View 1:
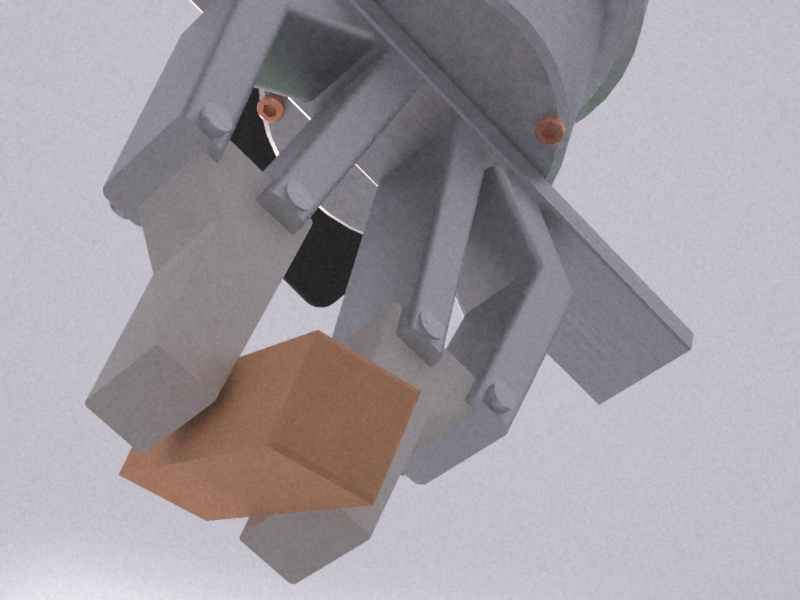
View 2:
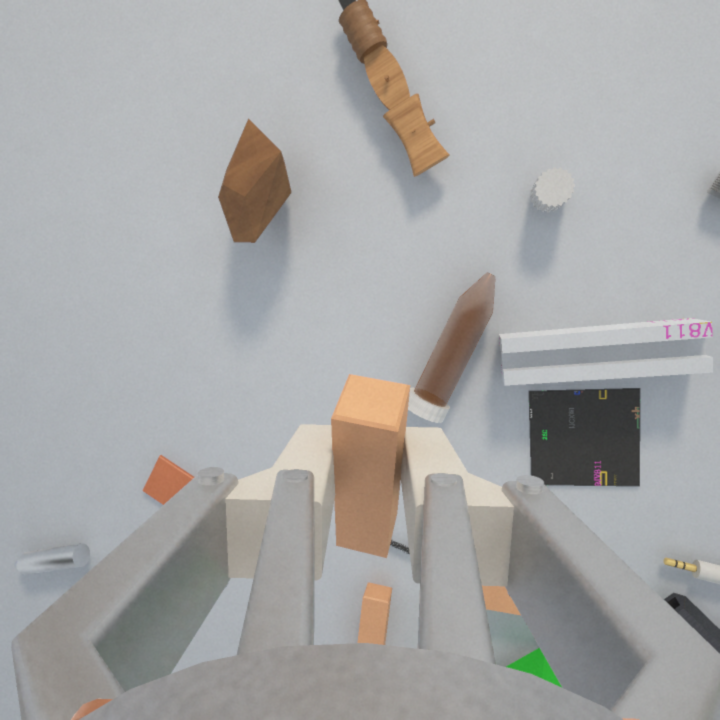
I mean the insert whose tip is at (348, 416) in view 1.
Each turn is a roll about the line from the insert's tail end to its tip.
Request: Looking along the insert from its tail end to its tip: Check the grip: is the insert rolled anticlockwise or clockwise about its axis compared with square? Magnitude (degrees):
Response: clockwise, 12.7°
